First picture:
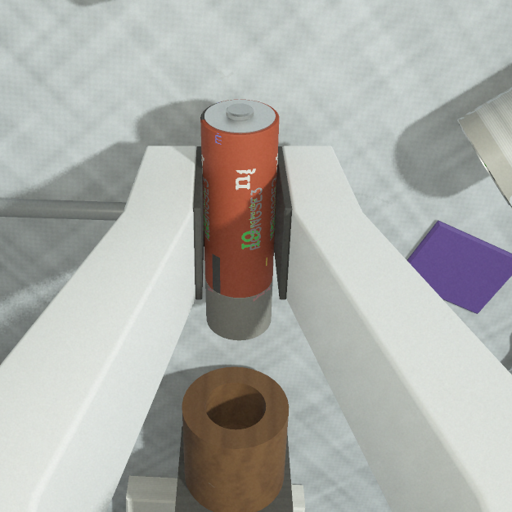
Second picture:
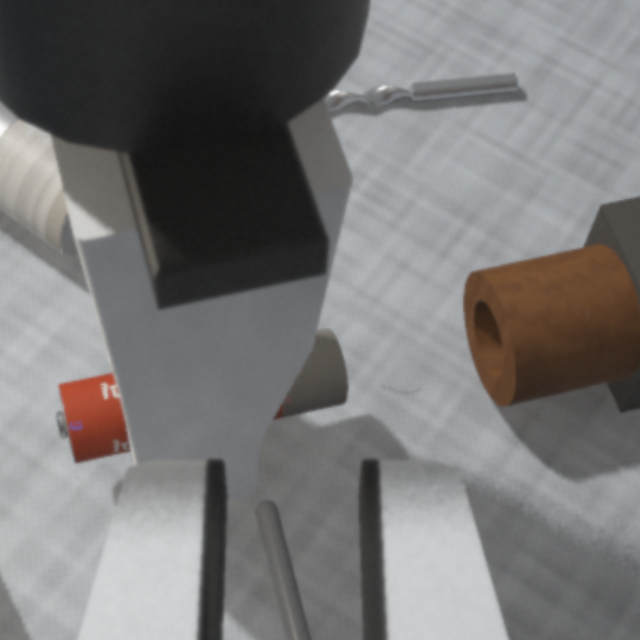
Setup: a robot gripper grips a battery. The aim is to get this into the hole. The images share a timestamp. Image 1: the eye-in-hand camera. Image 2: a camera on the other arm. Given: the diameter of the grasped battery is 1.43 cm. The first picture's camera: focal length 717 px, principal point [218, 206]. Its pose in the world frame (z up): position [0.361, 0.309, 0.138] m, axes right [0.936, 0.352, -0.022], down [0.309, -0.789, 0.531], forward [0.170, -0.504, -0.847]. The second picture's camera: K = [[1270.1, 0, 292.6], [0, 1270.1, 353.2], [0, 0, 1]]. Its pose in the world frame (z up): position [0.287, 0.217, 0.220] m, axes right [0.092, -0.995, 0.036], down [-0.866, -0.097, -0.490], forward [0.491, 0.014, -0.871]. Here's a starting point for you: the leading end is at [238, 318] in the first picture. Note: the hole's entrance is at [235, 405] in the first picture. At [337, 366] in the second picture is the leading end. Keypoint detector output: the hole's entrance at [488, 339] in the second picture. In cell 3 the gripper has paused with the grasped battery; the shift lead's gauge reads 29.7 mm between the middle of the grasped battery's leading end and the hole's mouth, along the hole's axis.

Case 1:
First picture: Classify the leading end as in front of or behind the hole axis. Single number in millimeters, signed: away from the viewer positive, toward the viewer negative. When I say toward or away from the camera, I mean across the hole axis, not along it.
-2.1
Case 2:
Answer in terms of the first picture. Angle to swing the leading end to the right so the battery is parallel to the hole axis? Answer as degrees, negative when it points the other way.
-1
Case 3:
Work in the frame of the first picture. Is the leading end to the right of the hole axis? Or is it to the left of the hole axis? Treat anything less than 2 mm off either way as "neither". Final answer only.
neither
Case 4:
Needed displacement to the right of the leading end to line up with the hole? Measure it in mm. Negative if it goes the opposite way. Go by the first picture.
-0.4
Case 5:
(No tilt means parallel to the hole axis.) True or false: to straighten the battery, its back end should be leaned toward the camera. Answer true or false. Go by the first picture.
false
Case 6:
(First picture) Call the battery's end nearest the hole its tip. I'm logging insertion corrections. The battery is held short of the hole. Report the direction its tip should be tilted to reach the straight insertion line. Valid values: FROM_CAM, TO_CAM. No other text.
TO_CAM
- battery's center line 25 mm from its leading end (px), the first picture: [239, 226]
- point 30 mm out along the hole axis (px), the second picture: [335, 373]
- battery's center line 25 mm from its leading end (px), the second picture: [204, 394]
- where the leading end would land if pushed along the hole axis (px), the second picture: [489, 331]
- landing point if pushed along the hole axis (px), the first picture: [236, 412]
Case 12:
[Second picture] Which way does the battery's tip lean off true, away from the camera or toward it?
Away
